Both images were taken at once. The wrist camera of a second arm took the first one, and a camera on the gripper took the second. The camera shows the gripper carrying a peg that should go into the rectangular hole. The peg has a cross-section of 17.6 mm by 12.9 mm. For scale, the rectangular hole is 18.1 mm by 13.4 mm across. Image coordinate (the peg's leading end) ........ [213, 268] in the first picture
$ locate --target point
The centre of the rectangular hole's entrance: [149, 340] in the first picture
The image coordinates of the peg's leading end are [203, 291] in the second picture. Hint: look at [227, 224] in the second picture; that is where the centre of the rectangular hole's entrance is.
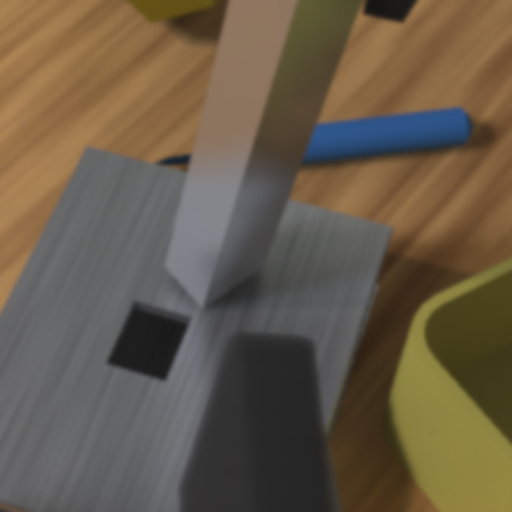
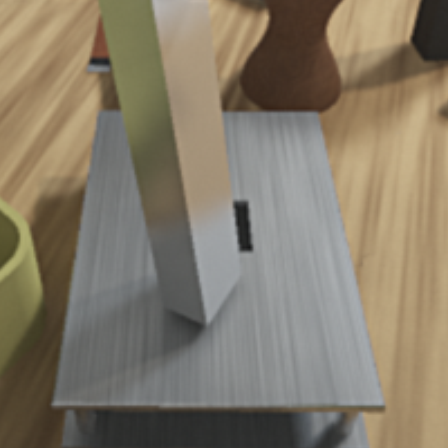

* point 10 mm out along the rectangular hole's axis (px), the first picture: [150, 312]
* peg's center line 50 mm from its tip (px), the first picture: [254, 135]
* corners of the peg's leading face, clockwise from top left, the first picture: [168, 268], [224, 231], [258, 268], [202, 306]
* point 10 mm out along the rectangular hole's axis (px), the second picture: [228, 201]
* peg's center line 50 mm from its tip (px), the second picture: [177, 136]
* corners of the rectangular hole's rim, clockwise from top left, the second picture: [202, 199], [248, 200], [253, 252], [204, 251]
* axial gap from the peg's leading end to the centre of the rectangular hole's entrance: 1.7 mm
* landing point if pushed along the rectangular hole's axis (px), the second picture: [203, 295]
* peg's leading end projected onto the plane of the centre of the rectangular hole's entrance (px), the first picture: [213, 273]

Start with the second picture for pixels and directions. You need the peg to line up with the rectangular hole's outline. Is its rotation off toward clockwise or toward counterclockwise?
It's off toward clockwise.

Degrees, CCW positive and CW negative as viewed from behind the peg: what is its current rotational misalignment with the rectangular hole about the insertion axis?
-32°

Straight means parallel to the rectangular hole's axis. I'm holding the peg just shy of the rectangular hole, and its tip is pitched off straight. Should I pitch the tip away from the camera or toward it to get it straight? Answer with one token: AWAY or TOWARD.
AWAY

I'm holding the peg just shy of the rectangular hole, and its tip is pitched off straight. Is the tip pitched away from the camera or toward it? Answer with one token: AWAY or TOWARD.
TOWARD

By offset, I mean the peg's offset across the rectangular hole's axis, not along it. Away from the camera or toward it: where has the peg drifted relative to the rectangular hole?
Toward it

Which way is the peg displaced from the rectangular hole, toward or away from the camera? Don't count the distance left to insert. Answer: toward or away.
toward

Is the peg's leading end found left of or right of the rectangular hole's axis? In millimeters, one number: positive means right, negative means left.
-5.5

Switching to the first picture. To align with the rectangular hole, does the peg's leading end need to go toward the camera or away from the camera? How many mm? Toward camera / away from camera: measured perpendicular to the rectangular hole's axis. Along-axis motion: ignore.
toward, 19.7 mm

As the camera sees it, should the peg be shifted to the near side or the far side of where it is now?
the near side
